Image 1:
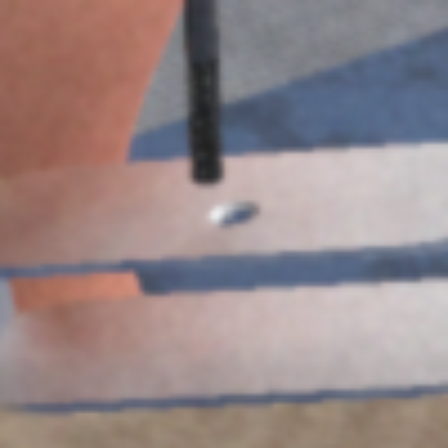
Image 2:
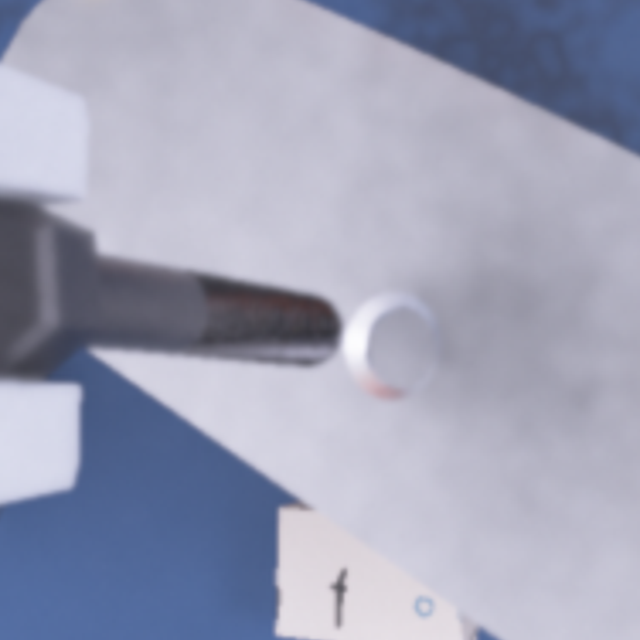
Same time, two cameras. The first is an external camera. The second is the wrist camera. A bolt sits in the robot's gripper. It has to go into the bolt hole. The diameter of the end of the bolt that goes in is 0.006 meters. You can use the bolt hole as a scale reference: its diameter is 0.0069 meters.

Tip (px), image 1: (207, 179)
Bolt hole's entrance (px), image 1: (235, 213)
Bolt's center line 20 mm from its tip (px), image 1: (202, 71)
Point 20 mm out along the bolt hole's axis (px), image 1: (214, 108)
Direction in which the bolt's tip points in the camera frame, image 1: [0.03, 0.89, 0.45]
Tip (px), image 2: (311, 330)
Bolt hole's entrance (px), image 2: (392, 346)
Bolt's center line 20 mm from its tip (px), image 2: (189, 313)
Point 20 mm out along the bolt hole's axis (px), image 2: (255, 327)
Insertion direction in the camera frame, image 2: [0.55, -0.02, 0.84]
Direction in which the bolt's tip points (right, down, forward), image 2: [0.43, -0.05, 0.90]
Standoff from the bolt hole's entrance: 7.2 mm
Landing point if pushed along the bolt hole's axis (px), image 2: (357, 337)
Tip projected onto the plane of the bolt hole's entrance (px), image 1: (214, 216)

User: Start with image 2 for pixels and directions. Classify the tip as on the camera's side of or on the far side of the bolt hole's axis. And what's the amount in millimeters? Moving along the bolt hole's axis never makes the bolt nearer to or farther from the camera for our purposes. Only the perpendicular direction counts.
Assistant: 3.5 mm to the far side

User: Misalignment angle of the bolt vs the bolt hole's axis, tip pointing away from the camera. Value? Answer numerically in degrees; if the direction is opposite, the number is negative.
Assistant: +8.2

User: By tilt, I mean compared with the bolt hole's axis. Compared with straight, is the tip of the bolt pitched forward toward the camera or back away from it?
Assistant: The tip is pitched back away from the camera.

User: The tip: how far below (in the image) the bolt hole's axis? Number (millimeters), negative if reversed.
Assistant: -0.3

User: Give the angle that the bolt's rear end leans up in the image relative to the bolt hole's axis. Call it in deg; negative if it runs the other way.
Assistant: 0.0

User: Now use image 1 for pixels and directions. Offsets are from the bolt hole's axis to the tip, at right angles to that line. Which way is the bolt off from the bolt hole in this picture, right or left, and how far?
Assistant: Left, 3.5 mm

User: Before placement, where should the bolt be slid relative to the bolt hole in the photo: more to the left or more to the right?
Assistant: It should be slid more to the right.
